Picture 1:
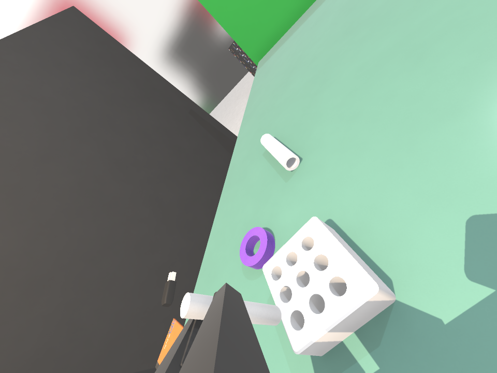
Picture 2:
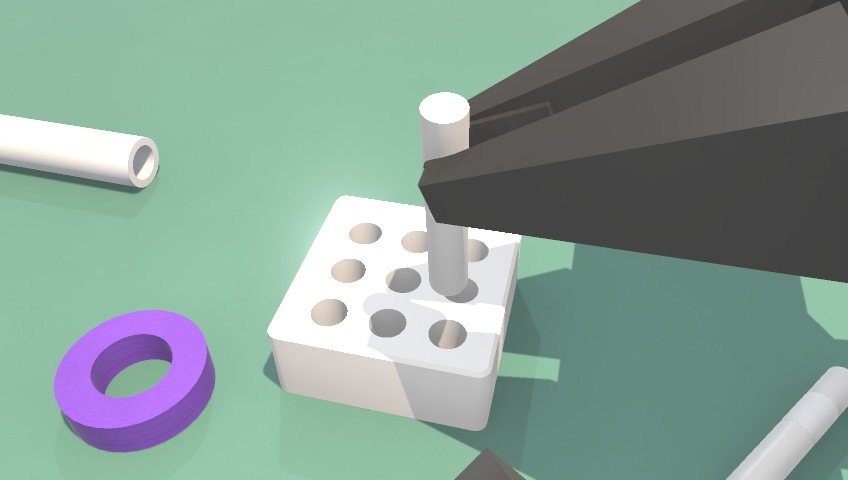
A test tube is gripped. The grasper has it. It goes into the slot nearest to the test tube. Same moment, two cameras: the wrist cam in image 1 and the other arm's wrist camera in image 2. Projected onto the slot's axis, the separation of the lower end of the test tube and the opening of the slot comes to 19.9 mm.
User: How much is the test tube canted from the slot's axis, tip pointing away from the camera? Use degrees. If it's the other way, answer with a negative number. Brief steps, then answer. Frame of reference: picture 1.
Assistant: If it were straight, the test tube would be seen about 41° from end-on
It's seen about 46° from end-on
Its rear end leans 46 - 41 = 5° farther from the camera, so its tip points closer to the camera
Answer: -5
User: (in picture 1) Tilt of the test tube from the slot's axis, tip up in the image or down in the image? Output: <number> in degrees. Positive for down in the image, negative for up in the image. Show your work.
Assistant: Tip at (276, 315)
50 mm back along its center line: (194, 306)
If it were straight, that would be at (201, 298)
The difference has a component of 8.6 px down in the image
At about 2.69 px/mm, that's 8.6 / 2.69 = 3.2 mm
Its rear end leans asin(3.2 / 50) = 4° that way, so its tip points up in the image
Answer: -4
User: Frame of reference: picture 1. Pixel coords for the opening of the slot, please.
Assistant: (297, 320)
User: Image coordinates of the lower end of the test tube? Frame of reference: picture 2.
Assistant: (448, 282)
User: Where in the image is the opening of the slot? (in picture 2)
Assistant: (447, 333)
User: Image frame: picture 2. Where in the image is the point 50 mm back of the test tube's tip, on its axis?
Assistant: (444, 125)
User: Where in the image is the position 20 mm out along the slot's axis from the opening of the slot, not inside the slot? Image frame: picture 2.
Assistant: (448, 282)
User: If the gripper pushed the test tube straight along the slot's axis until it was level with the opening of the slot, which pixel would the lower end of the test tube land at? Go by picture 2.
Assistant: (447, 333)
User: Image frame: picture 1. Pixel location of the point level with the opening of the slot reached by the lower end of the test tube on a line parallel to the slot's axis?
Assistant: (297, 320)
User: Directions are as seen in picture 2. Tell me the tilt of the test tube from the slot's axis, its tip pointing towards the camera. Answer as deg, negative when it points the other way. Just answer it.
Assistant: -6
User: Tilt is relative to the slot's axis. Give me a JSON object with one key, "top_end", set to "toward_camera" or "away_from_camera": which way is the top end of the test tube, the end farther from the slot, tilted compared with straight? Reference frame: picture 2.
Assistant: {"top_end": "toward_camera"}
